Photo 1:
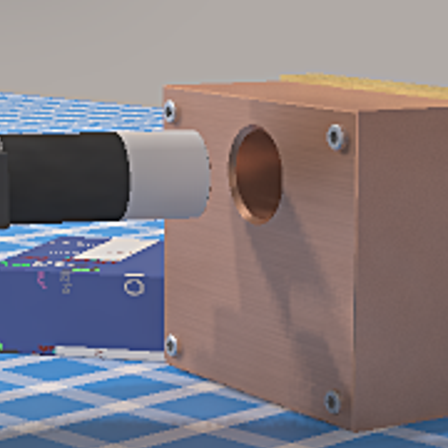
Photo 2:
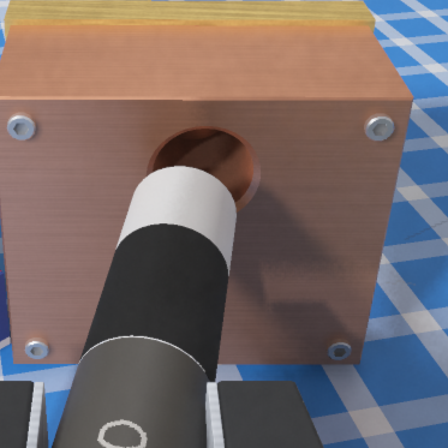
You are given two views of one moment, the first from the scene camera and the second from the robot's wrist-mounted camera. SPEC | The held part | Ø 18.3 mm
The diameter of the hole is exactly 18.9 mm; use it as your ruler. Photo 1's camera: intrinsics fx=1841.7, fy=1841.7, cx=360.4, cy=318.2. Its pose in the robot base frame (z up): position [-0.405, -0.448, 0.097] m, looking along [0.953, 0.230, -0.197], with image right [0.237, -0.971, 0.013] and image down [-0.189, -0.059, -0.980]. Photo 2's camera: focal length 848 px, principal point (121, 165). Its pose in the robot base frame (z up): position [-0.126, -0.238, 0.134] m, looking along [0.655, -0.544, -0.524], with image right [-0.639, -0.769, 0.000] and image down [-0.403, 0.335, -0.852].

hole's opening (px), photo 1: (254, 174)
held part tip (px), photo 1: (195, 174)
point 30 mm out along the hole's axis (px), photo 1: (130, 184)
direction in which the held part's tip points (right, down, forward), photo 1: [0.90, -0.06, 0.43]
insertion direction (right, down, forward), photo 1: [0.81, -0.11, 0.58]
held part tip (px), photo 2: (183, 210)
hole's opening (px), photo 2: (203, 176)
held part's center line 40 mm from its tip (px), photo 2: (146, 374)
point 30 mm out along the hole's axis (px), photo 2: (218, 279)
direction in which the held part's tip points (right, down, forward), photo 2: [0.19, -0.50, 0.84]
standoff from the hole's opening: 0.012 m
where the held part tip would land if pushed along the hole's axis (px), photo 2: (179, 174)
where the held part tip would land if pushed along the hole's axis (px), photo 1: (243, 170)
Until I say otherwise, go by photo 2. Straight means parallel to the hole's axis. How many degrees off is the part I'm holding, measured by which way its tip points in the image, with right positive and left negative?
10°
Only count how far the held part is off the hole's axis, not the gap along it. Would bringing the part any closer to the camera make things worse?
Yes
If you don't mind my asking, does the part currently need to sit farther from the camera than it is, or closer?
farther
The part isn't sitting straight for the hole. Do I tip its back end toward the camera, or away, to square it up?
Away
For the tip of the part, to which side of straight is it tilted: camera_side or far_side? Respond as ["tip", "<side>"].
["tip", "far_side"]
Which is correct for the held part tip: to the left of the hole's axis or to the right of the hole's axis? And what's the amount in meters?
left, 0.004 m
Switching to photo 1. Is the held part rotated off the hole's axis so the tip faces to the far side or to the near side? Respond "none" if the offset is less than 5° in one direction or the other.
near side
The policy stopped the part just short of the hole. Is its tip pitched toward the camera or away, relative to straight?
Its tip is pitched toward the camera.
